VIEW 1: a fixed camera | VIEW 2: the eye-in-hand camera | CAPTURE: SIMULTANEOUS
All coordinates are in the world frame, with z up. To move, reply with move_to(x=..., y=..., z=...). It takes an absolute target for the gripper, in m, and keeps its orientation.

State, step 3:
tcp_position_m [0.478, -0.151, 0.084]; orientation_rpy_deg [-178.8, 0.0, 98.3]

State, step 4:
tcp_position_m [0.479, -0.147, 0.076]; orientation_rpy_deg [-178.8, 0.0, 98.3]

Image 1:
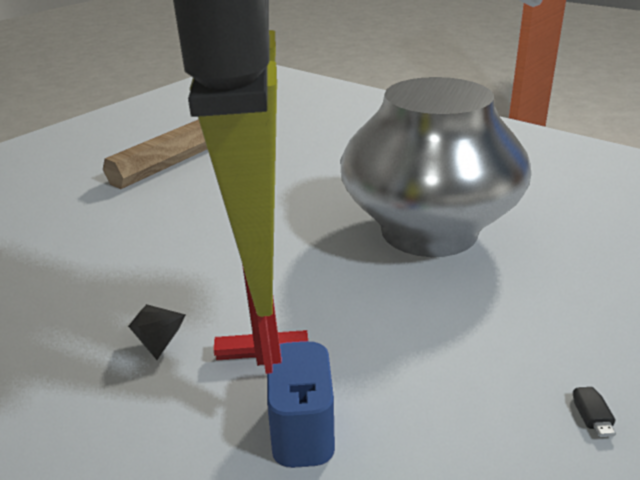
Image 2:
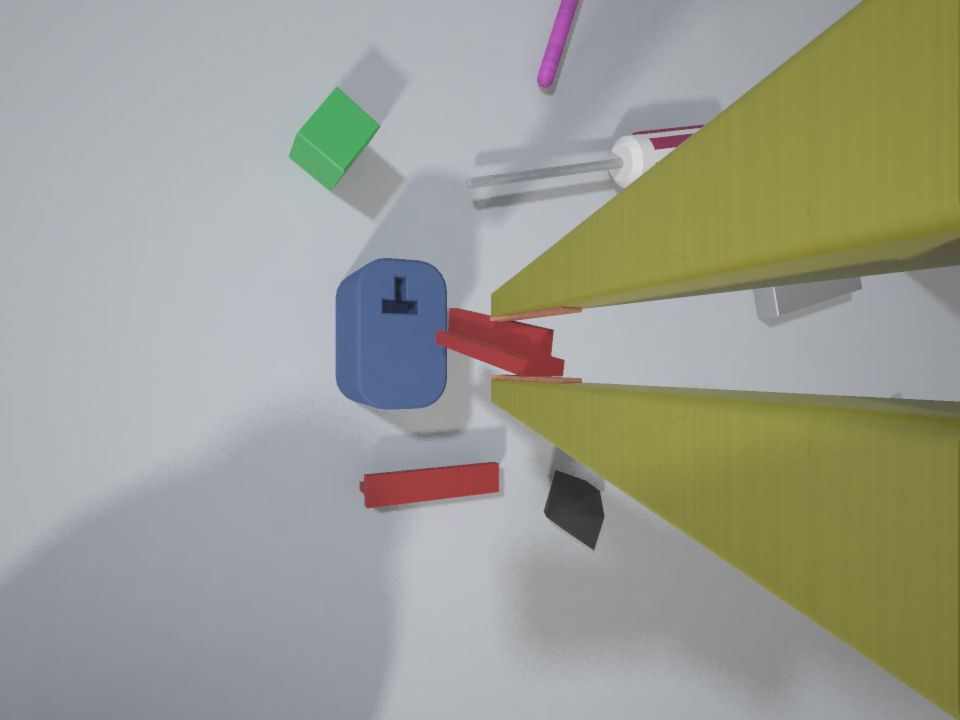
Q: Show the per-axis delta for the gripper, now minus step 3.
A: [0.001, 0.004, -0.008]
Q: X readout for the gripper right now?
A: 0.479
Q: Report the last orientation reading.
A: [-178.8, 0.0, 98.3]
